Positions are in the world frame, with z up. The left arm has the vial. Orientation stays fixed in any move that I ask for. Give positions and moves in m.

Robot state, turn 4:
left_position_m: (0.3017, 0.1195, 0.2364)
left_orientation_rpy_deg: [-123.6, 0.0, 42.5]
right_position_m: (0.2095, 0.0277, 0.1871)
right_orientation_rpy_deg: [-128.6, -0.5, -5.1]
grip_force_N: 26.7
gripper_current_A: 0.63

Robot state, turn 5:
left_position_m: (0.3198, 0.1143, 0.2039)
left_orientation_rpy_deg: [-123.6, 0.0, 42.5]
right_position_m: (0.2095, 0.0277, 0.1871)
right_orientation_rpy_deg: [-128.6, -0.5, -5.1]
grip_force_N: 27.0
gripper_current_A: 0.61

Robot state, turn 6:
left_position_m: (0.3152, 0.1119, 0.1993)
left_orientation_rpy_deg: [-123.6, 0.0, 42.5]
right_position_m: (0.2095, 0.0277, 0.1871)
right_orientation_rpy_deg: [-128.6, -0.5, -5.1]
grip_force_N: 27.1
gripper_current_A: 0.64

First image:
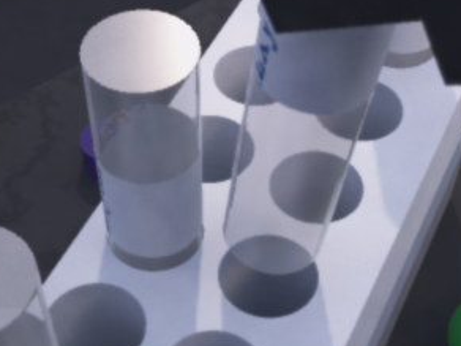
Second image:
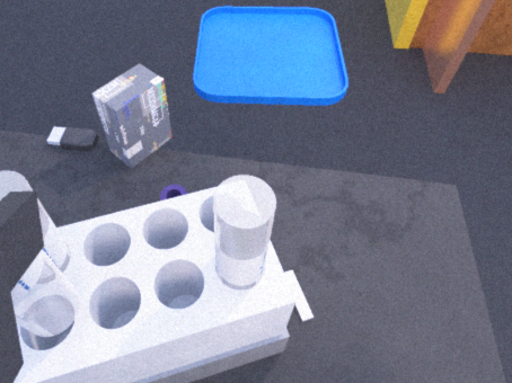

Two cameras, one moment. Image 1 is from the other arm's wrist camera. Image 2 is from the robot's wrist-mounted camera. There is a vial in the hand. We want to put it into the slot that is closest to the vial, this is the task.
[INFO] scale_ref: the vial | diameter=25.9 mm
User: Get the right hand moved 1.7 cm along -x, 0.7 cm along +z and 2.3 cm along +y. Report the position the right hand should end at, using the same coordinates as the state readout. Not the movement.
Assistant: (0.1925, 0.0507, 0.1941)
